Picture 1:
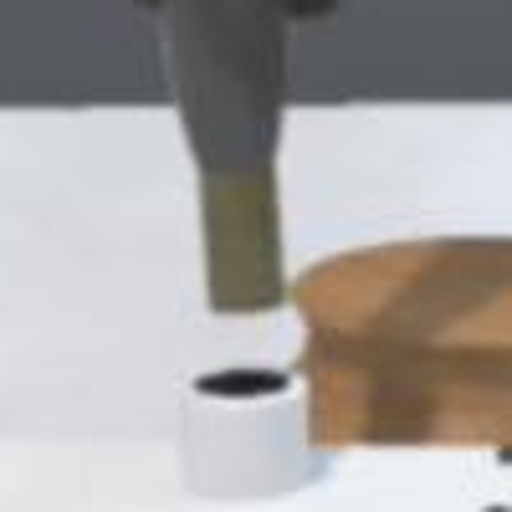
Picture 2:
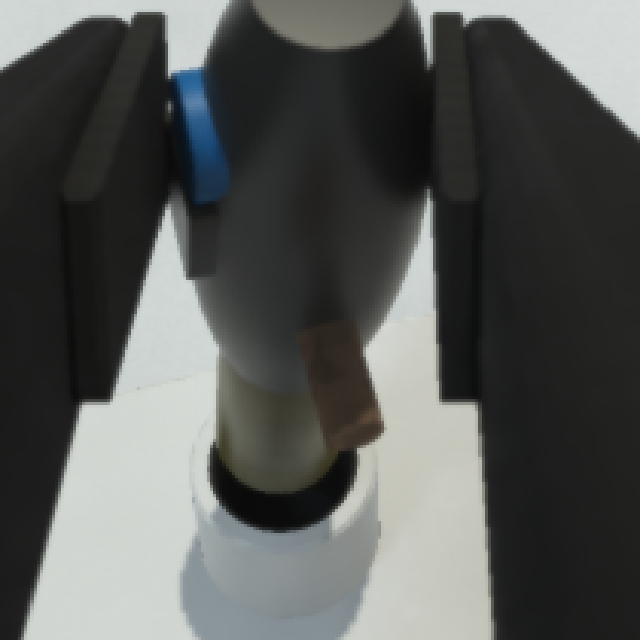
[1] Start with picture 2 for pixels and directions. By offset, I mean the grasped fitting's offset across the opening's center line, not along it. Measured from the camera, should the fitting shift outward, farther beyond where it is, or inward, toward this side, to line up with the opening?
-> Outward
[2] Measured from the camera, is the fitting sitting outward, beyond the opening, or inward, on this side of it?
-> Inward
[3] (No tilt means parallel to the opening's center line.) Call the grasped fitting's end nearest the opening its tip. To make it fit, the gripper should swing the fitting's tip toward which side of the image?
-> Right
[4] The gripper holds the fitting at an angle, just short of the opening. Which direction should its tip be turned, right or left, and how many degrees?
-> Right, 5 degrees
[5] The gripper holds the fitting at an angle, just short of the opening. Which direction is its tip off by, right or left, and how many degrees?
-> Left, 5 degrees
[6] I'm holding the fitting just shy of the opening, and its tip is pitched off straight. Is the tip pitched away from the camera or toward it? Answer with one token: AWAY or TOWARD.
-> AWAY
